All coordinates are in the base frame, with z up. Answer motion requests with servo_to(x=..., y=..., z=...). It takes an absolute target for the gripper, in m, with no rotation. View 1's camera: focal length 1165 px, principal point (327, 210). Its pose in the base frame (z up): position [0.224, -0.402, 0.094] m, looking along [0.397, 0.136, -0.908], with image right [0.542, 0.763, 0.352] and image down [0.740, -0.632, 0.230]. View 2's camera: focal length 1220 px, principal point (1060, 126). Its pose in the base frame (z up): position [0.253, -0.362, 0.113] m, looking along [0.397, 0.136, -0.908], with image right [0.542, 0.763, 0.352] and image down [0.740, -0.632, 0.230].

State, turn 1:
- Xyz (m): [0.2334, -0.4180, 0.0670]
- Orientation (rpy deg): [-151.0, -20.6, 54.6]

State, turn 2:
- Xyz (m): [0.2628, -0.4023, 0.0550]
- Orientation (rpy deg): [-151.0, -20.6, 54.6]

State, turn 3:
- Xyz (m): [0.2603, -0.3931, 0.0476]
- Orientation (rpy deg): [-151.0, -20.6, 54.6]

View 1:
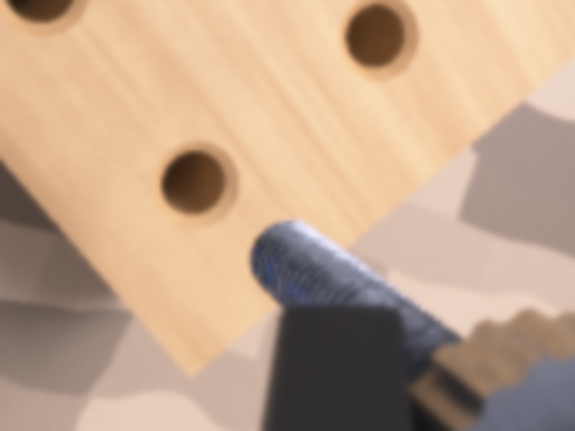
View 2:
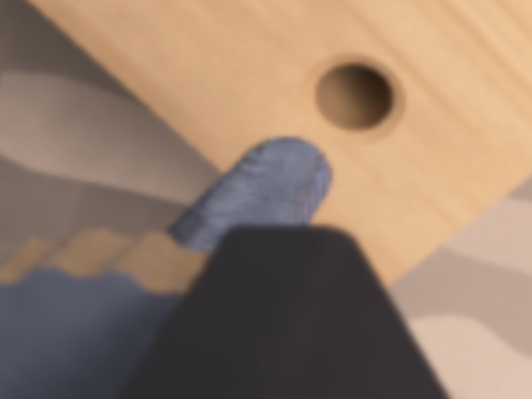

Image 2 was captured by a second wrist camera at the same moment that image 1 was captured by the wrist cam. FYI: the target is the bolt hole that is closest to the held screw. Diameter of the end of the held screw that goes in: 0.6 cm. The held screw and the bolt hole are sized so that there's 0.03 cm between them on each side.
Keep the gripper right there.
servo_to(x=0.2603, y=-0.3931, z=0.0476)

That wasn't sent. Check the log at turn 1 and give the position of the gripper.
[0.2334, -0.4180, 0.0670]

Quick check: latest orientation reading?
[-151.0, -20.6, 54.6]

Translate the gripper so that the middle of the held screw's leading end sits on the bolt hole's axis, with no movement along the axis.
servo_to(x=0.2605, y=-0.3933, z=0.0476)
